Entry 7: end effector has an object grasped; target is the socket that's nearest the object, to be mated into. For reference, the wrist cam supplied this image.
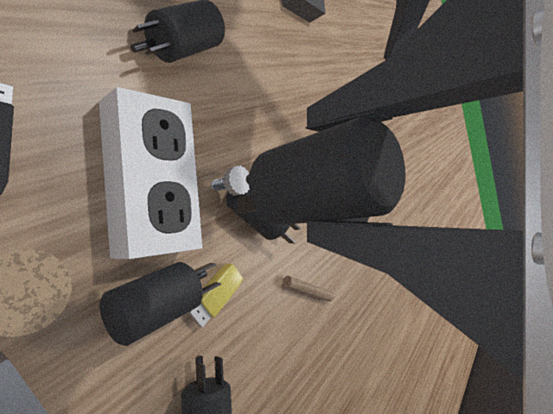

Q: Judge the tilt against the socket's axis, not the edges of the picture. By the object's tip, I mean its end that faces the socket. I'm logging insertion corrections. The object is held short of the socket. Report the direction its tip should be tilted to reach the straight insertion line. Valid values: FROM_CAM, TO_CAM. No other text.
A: TO_CAM
